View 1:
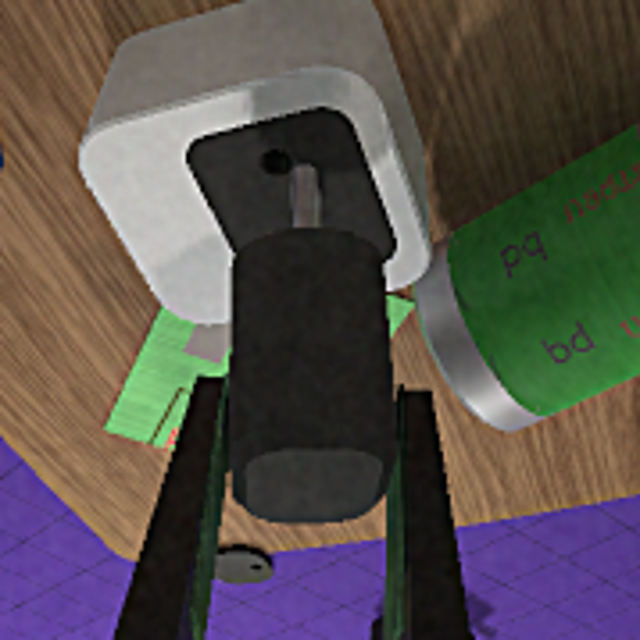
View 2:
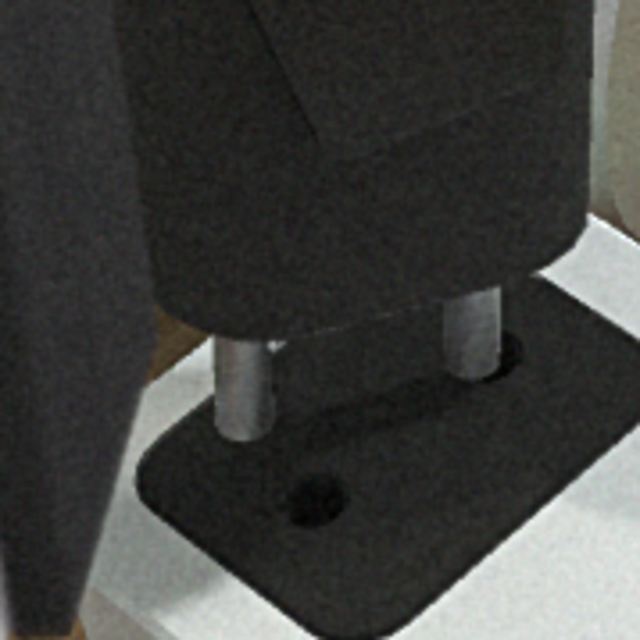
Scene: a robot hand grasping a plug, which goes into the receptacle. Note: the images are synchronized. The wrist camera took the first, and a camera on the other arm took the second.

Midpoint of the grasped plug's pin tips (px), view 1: (303, 207)
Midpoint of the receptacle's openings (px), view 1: (294, 203)
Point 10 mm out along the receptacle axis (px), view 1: (291, 242)
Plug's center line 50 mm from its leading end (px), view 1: (311, 483)
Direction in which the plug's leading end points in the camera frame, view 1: [0.02, -0.82, 0.57]
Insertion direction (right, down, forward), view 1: [0.11, -0.69, 0.71]
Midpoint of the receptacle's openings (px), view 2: (402, 426)
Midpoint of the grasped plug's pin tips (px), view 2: (360, 396)
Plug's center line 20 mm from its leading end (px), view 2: (356, 194)
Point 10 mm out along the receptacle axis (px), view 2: (381, 344)
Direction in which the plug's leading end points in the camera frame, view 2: [-0.06, 0.82, 0.56]
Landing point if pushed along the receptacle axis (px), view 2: (367, 425)
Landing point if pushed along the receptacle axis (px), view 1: (304, 194)
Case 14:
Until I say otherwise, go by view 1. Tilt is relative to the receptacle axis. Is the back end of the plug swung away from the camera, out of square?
Yes
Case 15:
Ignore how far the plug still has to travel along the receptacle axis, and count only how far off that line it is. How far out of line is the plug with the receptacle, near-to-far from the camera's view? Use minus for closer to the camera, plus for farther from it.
-2.4 mm
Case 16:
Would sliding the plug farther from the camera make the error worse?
No
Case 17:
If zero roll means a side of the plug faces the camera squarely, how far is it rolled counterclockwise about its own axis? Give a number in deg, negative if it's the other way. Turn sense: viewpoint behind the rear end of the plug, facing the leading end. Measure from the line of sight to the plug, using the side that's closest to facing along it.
-3
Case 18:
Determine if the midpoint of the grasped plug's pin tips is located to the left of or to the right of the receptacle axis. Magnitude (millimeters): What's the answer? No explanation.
Right, 1.5 mm
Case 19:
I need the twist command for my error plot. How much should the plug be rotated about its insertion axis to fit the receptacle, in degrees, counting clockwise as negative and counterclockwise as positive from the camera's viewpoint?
20°
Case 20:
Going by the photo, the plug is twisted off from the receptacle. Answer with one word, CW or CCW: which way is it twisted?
CW
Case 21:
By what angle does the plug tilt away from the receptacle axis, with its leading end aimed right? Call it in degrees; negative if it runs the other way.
-5
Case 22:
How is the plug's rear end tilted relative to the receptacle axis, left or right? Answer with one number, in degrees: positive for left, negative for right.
-5
